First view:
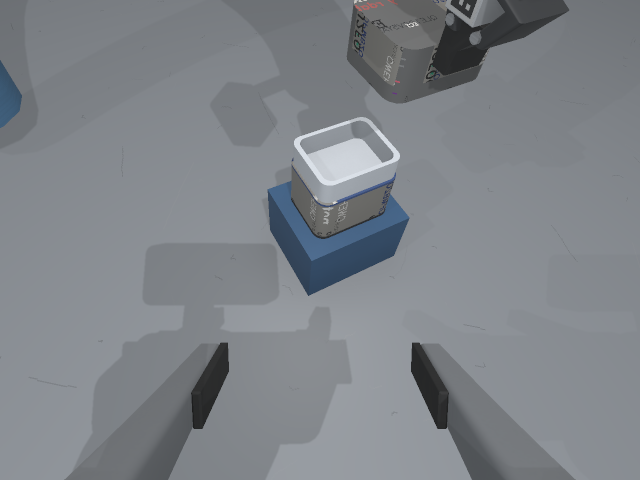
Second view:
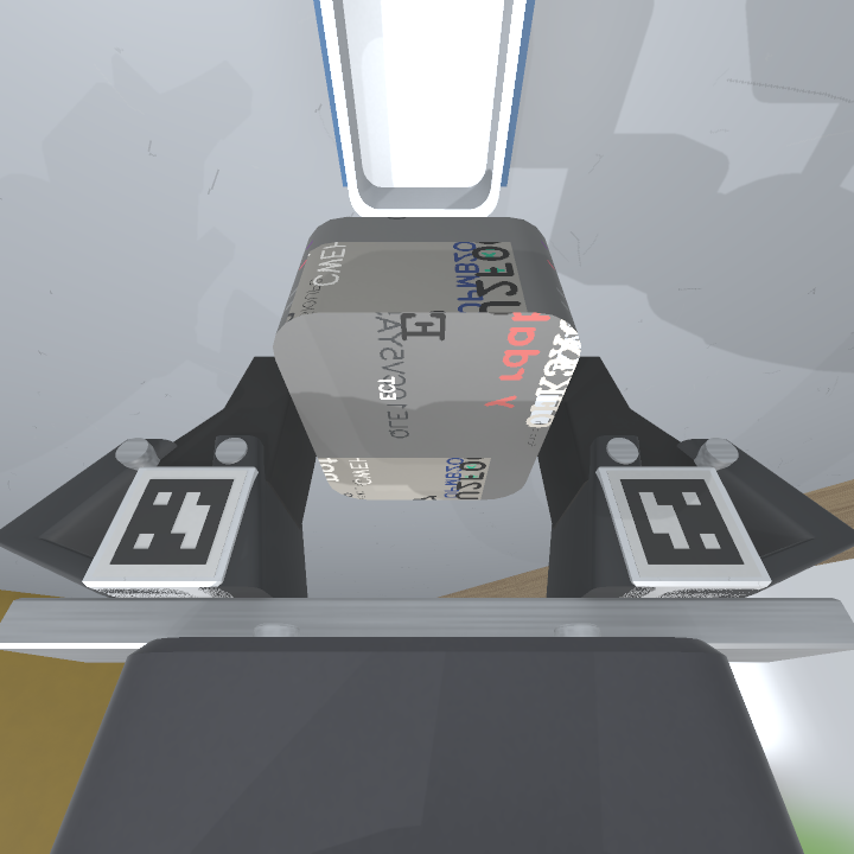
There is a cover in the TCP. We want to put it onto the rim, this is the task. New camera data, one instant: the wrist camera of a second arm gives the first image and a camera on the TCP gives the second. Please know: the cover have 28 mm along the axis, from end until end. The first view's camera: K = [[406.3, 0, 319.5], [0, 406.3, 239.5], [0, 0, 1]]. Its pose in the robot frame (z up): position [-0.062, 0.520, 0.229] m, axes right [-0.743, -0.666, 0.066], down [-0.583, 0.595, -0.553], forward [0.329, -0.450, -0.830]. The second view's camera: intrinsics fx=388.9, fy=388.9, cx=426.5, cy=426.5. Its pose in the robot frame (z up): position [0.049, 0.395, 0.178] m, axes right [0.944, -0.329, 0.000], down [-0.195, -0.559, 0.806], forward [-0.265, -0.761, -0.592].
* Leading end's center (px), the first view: [411, 65]
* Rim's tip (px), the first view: [346, 148]
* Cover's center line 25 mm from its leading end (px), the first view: [424, 18]
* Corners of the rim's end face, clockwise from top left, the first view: [289, 139], [365, 114], [404, 158], [324, 188]
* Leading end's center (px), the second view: [426, 341]
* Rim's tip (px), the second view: [423, 107]
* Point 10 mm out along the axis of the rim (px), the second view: [423, 121]
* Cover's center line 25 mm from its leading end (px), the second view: [426, 421]
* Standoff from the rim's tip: 45.8 mm
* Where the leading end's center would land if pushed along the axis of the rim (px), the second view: [426, 244]
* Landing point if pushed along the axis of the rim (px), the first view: [393, 131]

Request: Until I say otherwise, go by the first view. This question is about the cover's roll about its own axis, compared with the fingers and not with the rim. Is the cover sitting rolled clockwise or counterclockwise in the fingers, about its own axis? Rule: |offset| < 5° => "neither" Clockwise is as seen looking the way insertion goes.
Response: neither

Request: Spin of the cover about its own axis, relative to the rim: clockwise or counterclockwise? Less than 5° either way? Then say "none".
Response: none

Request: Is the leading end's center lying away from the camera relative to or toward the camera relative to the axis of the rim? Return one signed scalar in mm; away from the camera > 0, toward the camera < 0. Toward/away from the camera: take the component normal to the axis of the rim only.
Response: 23.8

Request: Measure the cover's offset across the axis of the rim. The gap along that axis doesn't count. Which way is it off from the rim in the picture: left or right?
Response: Right

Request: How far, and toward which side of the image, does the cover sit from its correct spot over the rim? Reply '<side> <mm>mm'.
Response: right 25.6mm
